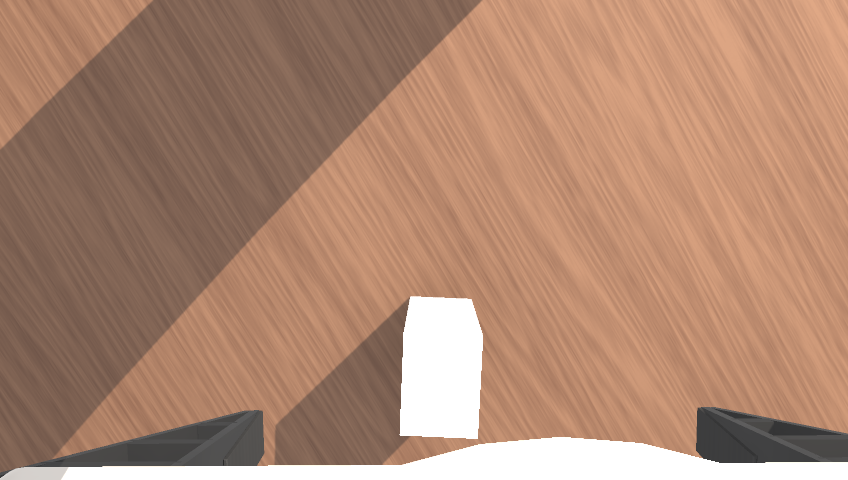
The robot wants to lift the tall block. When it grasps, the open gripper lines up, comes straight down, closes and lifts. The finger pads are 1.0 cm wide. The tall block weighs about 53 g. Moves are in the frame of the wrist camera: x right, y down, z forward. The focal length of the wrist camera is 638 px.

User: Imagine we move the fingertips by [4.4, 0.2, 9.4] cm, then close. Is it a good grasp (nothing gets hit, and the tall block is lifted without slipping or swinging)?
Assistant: No.

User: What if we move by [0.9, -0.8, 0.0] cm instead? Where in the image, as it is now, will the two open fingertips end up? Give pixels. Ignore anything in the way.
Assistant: [302, 398] and [735, 394]

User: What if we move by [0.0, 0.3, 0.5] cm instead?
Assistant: [268, 439] and [687, 436]

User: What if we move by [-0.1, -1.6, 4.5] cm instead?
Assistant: [299, 333] and [630, 330]

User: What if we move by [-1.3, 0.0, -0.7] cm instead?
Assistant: [196, 441] and [648, 438]
